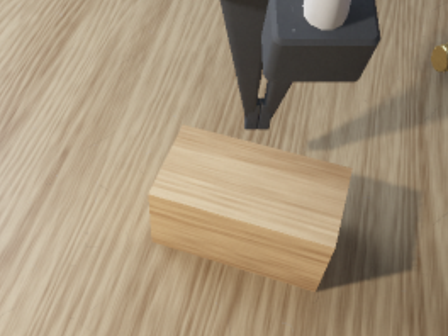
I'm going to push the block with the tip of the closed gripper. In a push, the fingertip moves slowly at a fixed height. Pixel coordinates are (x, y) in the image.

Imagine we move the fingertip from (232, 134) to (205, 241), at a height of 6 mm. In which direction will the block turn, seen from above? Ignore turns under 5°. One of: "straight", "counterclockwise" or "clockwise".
counterclockwise
